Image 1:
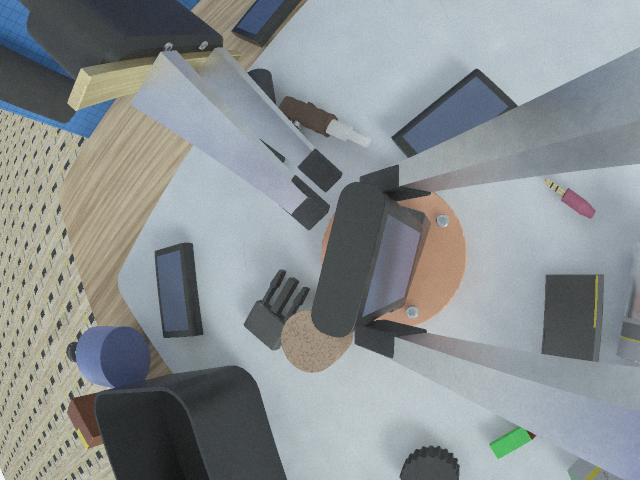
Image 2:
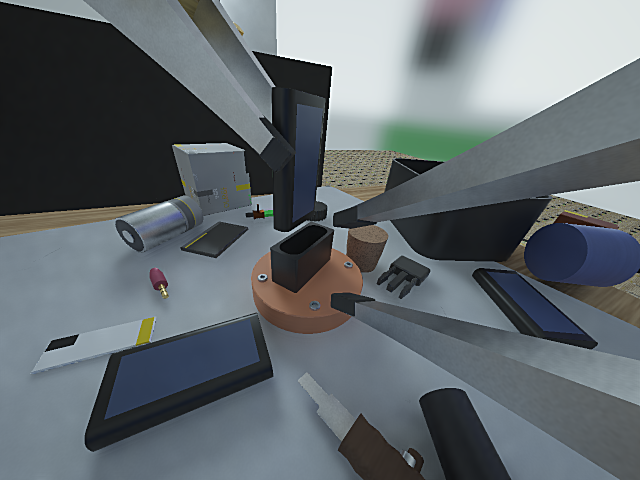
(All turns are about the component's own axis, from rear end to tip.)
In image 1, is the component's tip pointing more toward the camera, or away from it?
away
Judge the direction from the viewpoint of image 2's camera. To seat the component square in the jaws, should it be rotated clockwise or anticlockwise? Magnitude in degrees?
13° anticlockwise
